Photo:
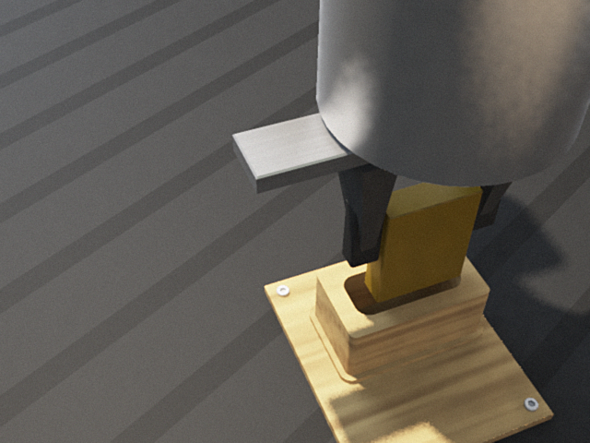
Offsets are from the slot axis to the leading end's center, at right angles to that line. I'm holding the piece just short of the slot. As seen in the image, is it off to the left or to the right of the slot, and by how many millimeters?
To the right, 3 mm

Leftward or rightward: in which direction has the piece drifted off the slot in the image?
Rightward

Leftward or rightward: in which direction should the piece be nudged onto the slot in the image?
Leftward

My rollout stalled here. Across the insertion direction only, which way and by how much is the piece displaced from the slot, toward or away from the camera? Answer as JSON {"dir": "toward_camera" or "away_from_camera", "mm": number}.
{"dir": "away_from_camera", "mm": 1}

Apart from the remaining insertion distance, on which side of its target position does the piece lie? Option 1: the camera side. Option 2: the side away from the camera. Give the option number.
2

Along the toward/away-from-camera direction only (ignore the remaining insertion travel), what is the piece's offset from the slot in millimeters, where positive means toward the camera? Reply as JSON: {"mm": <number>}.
{"mm": -1}
